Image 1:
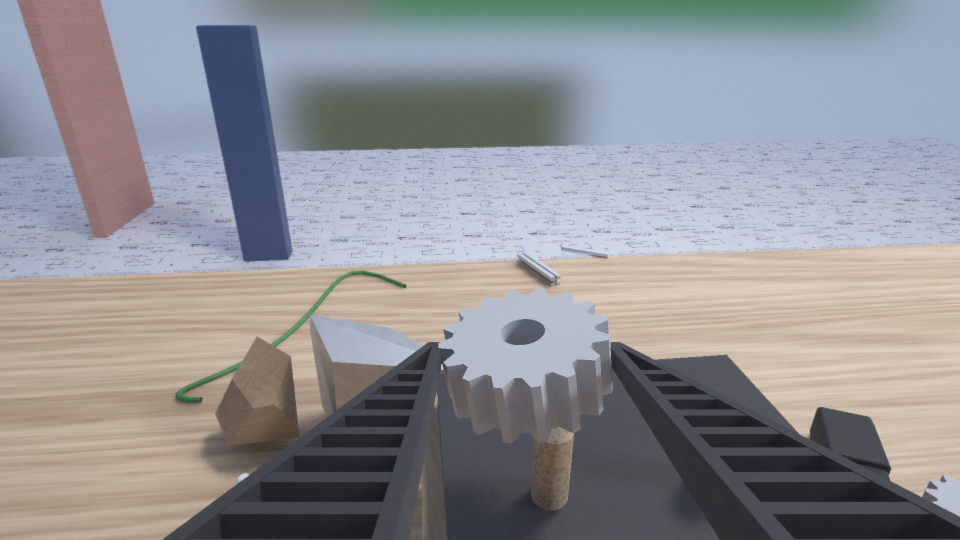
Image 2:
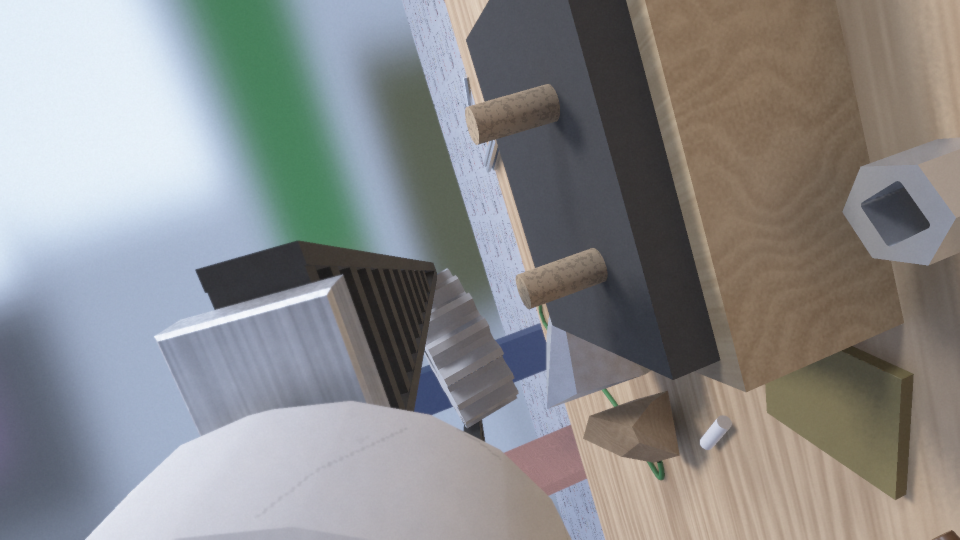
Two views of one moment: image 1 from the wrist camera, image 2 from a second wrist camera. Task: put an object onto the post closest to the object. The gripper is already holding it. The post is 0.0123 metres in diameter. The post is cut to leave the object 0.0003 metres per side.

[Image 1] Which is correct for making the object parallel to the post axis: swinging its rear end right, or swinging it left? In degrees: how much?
right, 8°
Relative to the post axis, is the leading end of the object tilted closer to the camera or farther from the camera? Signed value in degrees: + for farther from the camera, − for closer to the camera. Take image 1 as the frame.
+3
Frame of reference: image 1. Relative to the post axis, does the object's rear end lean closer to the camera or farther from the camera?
closer
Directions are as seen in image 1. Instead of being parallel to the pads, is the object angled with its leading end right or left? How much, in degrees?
right, 9°
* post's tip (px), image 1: (554, 430)
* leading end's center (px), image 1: (529, 382)
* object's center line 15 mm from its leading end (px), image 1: (523, 342)
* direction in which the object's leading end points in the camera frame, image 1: [0.15, 0.87, 0.46]
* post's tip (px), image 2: (523, 292)
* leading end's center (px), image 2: (479, 333)
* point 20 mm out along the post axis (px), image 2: (467, 312)
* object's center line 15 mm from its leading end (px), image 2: (440, 355)
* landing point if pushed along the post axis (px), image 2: (529, 314)
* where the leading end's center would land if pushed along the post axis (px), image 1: (527, 429)
